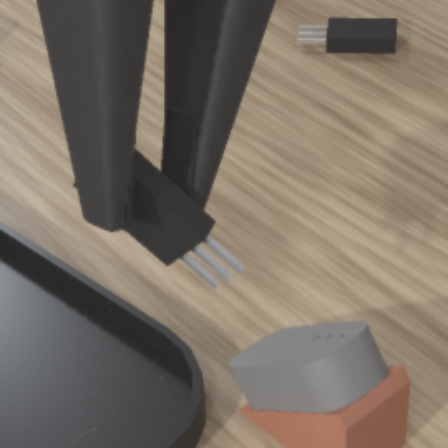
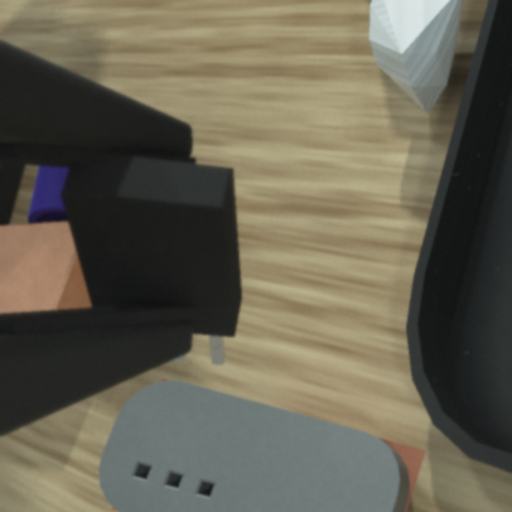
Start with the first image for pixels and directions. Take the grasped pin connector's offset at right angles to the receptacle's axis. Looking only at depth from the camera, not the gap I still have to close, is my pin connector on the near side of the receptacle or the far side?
It's on the near side.
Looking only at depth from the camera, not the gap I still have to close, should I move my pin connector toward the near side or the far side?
Toward the far side.
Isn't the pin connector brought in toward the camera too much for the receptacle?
Yes
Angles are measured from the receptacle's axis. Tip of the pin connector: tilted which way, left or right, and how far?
21° to the right
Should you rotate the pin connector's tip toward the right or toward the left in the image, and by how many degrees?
Toward the left, 21°
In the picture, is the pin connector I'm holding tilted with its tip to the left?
No
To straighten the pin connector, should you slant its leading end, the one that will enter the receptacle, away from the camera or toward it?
toward
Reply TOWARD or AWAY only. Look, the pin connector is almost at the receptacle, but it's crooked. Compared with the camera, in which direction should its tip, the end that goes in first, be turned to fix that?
TOWARD
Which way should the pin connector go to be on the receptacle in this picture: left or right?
right
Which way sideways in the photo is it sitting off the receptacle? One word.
left
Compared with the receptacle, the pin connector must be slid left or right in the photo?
Right
